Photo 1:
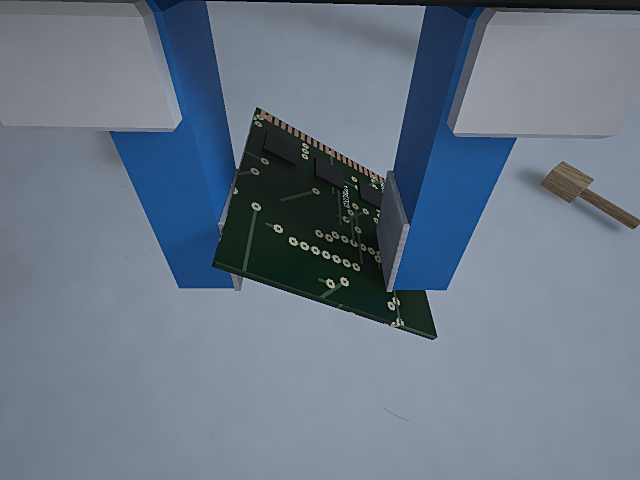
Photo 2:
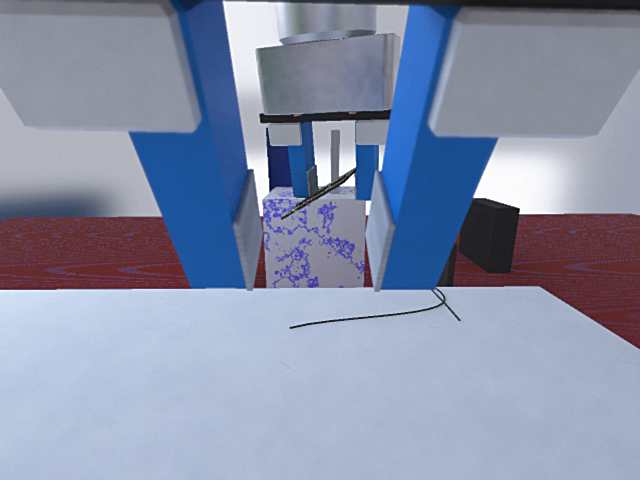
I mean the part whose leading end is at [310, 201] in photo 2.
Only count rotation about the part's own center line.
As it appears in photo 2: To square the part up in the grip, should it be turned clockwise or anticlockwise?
Clockwise
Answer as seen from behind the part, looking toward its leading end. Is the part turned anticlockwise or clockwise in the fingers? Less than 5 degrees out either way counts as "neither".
Clockwise
